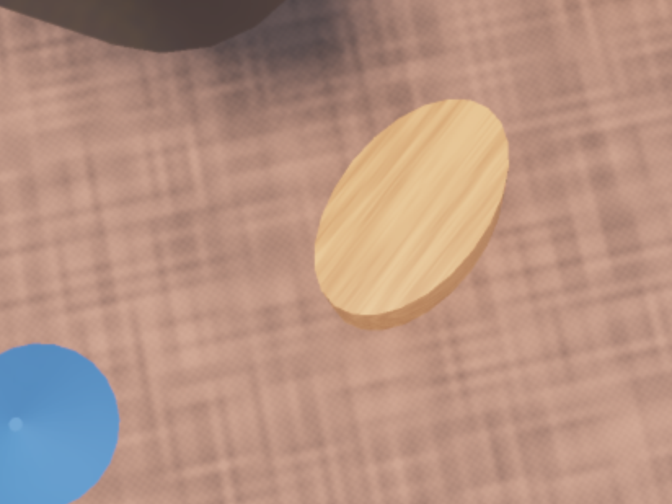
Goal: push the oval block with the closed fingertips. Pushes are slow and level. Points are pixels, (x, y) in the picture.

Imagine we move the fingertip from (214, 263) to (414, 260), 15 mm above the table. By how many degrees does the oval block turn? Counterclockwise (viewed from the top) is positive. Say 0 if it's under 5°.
30

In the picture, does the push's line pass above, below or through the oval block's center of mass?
Below it

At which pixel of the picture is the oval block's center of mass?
(414, 218)
